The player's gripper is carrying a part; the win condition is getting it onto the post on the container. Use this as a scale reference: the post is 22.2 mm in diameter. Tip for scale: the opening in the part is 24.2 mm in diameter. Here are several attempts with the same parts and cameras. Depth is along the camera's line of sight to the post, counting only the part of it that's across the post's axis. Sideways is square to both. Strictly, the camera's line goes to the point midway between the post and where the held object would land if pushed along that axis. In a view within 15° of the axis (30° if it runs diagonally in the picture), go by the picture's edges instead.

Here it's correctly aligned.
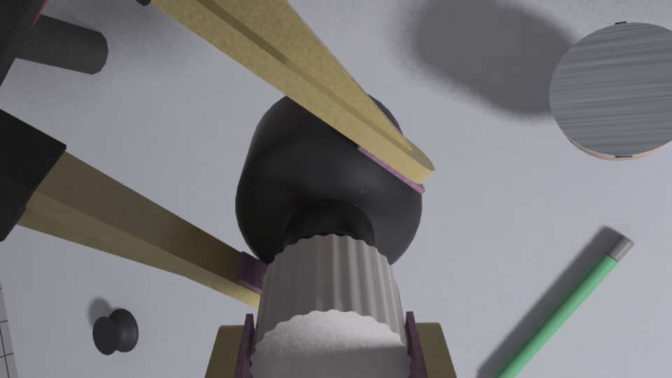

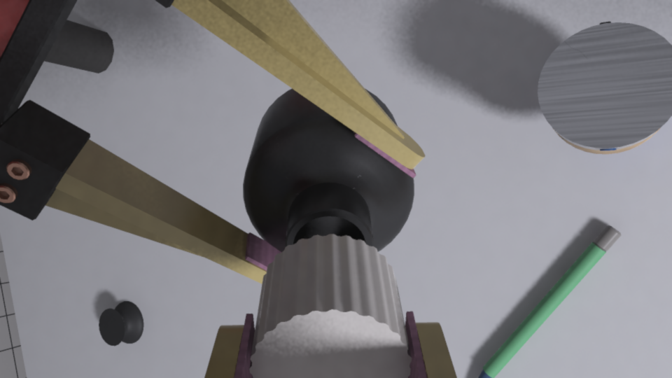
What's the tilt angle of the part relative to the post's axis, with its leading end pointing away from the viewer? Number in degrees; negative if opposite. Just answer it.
0
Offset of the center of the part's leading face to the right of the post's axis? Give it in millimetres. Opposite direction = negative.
-0.1
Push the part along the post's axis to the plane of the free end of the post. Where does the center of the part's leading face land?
(329, 238)

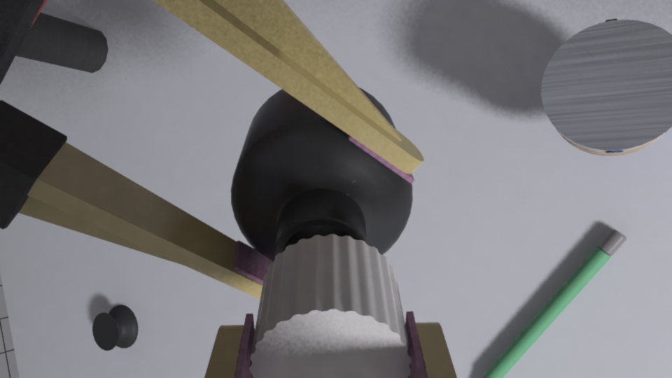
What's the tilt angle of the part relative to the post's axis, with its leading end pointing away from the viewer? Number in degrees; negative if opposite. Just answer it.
0
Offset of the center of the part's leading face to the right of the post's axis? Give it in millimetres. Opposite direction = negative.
+1.9
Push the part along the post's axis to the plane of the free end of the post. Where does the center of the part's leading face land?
(329, 258)

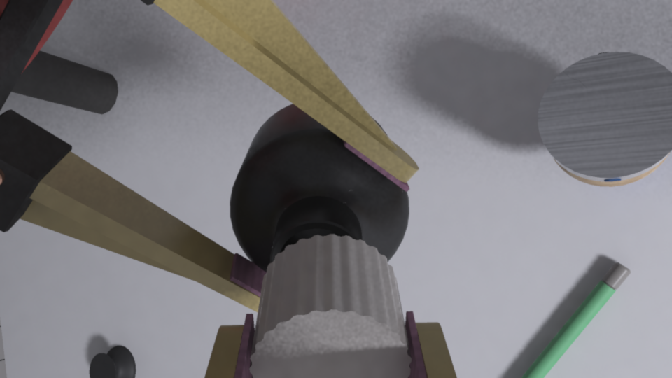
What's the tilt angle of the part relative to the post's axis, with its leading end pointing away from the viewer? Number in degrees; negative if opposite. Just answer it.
-6
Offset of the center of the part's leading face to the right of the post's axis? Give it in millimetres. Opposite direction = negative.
+3.0
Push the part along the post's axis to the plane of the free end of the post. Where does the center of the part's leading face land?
(330, 262)

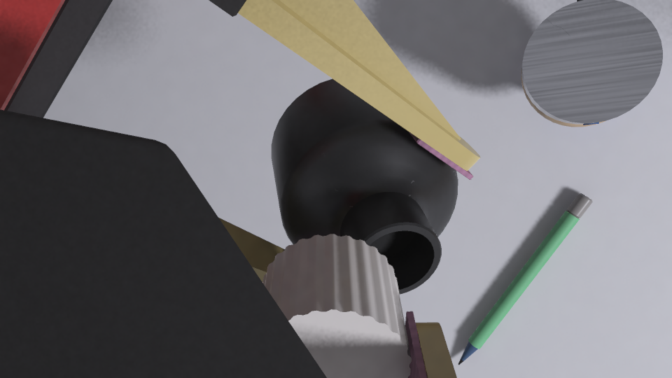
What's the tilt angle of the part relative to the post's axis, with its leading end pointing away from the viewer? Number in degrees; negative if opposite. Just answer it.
+6
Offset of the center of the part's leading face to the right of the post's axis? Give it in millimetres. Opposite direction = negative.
-16.3
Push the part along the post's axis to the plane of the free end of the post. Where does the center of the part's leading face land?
(323, 265)

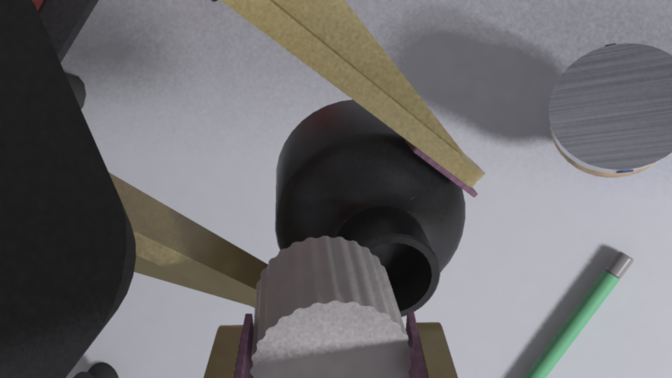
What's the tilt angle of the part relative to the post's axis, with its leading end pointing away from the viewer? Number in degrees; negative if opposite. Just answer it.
0
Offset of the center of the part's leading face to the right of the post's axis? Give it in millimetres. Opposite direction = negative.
-14.9
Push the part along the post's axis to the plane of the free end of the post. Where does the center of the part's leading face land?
(323, 294)

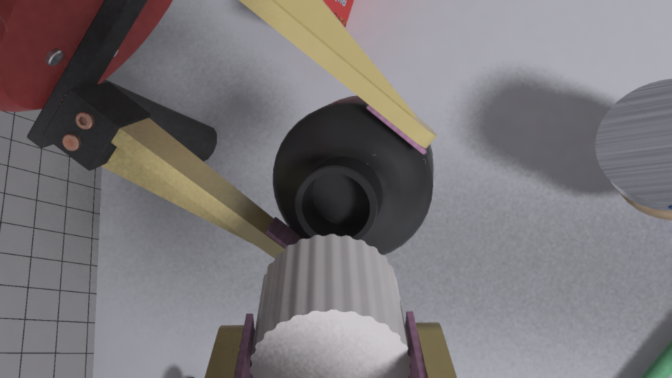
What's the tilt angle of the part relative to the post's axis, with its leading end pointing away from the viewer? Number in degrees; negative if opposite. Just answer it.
-9
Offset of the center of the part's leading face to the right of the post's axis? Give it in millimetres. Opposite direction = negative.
+8.1
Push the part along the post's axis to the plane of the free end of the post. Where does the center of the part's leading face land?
(349, 245)

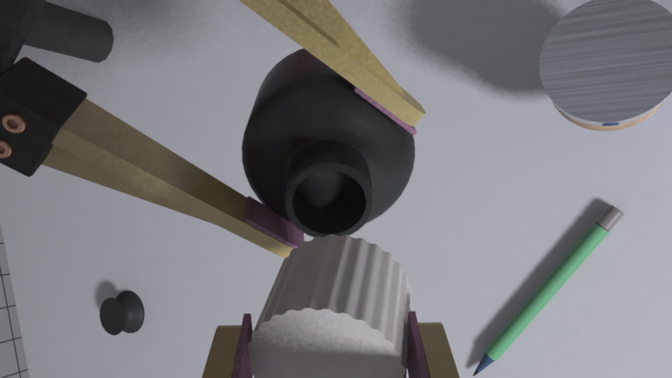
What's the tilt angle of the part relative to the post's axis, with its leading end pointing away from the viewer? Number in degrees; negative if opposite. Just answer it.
0
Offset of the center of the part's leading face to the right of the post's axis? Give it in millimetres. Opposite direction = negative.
+2.7
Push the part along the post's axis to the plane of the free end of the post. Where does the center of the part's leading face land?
(340, 229)
